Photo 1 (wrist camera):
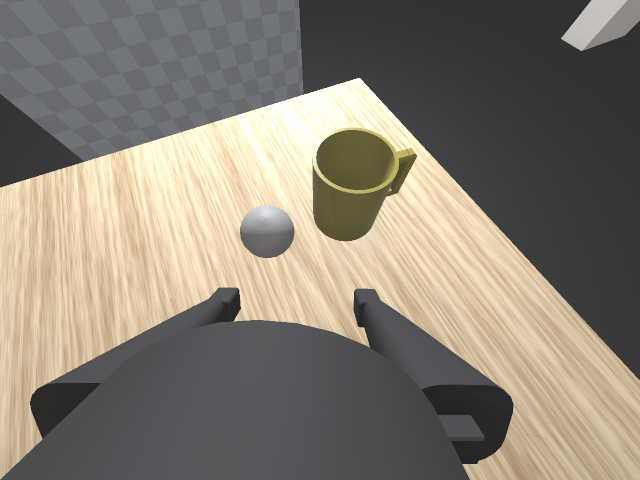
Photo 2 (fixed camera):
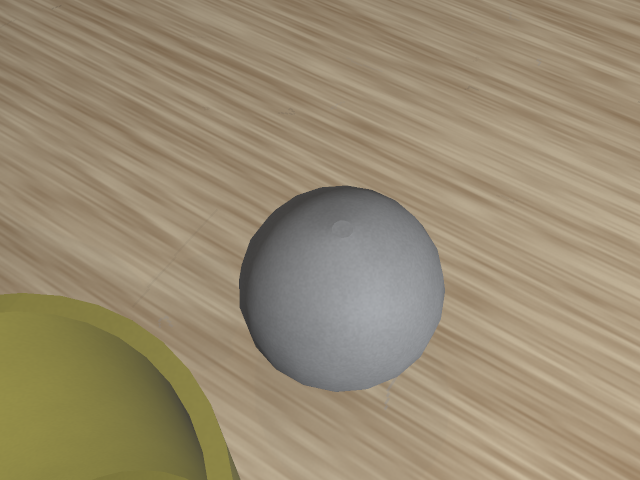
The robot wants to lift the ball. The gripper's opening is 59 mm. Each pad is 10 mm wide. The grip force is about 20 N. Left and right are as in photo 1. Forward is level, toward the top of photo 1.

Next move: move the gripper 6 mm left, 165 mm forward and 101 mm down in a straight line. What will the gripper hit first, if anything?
The mug
